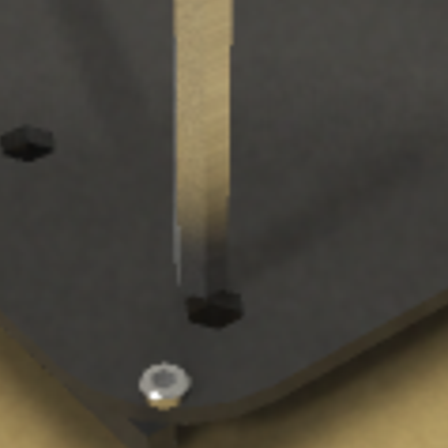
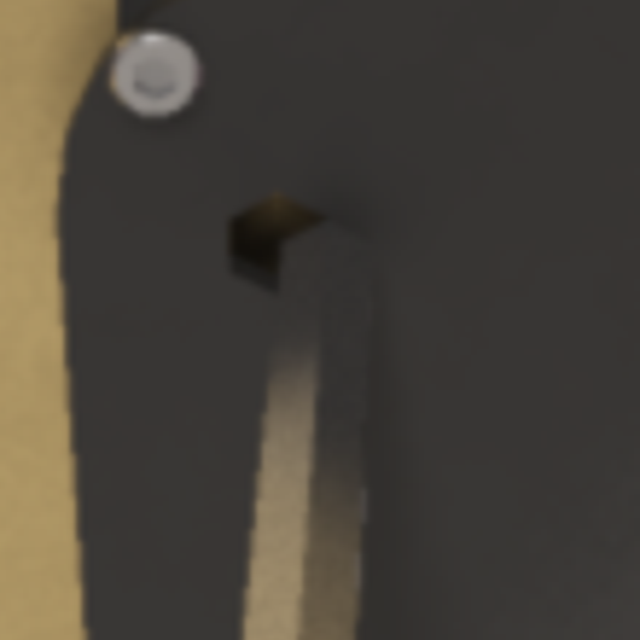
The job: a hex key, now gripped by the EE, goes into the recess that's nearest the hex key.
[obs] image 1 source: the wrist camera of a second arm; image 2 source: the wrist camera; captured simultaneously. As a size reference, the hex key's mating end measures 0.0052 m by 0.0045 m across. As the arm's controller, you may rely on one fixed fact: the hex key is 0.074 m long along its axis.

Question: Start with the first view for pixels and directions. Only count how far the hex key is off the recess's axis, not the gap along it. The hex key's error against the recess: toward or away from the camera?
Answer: Away

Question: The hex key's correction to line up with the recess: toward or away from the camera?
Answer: Toward

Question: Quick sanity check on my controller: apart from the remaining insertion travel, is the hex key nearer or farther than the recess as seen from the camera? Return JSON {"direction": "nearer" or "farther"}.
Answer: {"direction": "farther"}

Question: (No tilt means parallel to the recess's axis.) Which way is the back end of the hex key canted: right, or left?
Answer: It's canted right.

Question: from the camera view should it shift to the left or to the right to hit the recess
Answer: to the right

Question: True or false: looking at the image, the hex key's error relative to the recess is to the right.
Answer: False
